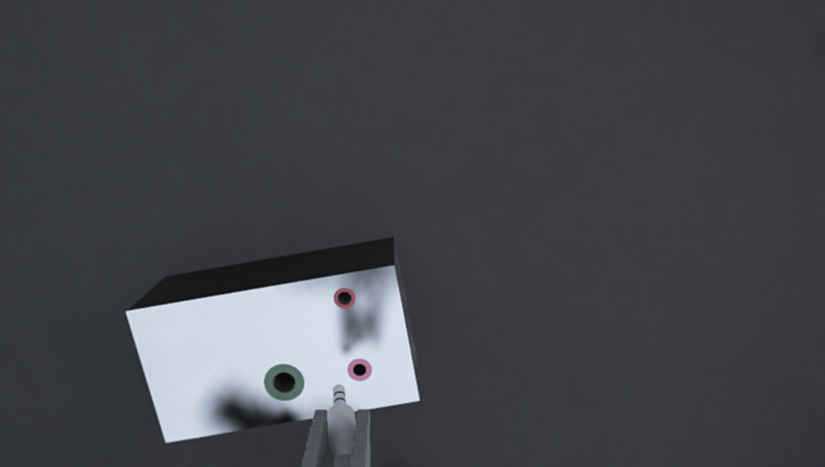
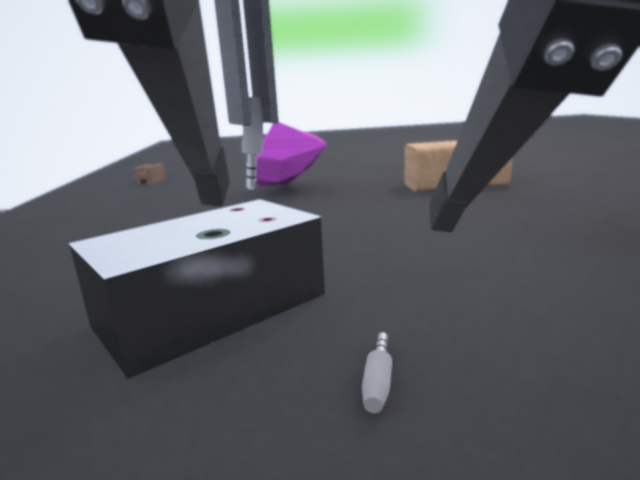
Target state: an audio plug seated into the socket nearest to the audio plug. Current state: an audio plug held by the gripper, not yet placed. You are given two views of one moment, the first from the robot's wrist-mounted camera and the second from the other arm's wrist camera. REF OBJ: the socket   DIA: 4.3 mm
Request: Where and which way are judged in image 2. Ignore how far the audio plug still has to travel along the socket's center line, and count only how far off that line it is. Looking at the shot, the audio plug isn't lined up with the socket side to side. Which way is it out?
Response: Left
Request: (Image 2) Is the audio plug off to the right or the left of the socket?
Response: It's off to the left.
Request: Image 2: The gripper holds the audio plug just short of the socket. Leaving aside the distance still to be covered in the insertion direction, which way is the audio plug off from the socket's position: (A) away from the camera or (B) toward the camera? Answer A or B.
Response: B
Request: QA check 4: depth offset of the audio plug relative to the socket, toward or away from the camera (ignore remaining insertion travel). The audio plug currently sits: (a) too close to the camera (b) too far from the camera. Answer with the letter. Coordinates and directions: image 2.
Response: a
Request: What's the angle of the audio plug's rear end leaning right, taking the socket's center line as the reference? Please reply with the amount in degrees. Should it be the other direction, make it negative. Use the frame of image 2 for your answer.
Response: +8
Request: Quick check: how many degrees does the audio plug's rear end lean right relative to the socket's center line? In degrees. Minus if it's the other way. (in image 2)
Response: +8
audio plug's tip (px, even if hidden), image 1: (338, 388)
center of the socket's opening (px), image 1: (359, 369)
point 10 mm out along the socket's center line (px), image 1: (357, 384)
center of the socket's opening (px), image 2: (267, 219)
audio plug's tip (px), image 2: (250, 188)
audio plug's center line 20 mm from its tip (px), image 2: (252, 136)
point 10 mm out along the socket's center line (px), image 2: (265, 195)
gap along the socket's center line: 14 mm
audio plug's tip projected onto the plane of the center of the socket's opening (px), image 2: (254, 221)
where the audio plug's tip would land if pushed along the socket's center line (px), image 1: (342, 367)
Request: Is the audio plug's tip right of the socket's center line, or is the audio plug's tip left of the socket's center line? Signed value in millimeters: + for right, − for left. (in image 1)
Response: -5
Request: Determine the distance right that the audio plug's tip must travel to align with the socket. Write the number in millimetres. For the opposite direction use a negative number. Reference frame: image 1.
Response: +5
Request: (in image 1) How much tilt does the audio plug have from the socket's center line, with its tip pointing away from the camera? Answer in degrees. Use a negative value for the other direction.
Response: -2
